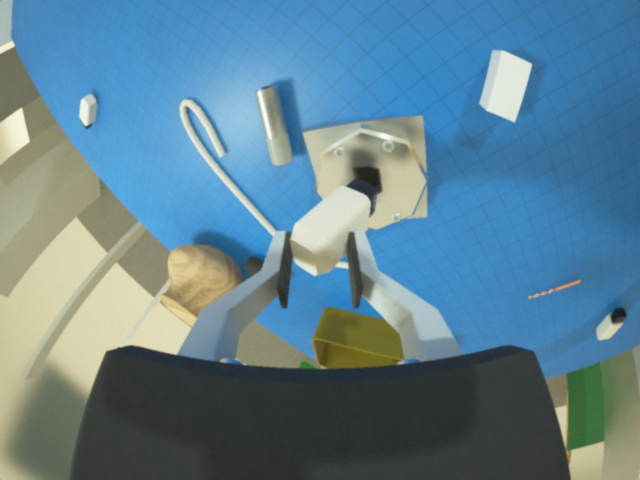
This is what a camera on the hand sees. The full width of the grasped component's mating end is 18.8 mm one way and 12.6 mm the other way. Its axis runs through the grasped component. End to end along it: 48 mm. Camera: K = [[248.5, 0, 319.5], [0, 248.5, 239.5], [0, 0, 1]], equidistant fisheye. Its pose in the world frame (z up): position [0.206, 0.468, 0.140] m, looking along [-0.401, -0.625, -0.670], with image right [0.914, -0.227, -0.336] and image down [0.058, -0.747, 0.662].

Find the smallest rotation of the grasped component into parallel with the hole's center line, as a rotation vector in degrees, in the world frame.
[-1, 29, 0]
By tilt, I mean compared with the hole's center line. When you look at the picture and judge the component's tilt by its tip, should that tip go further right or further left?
The tip should go further left.
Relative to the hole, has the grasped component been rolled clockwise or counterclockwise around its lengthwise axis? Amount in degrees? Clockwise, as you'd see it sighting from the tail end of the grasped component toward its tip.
Clockwise, 14.4°
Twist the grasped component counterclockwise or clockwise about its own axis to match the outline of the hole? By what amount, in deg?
Counterclockwise, 14.4°
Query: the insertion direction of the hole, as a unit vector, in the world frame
[-0.16, 0.00, -0.99]
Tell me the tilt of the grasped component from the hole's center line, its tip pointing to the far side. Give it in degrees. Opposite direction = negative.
-6.4
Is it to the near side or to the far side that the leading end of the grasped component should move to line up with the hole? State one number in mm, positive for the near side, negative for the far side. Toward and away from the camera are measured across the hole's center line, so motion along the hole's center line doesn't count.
-0.8
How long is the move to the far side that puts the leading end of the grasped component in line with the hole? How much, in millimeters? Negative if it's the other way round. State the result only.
0.8
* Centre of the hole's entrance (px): [368, 181]
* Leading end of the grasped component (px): [365, 196]
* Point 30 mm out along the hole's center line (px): [366, 211]
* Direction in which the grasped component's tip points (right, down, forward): [0.62, -0.61, 0.49]
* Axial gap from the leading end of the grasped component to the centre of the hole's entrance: 18.0 mm
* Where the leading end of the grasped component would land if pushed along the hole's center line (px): [367, 180]
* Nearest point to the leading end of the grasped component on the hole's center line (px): [367, 198]
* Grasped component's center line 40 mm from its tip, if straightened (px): [360, 252]
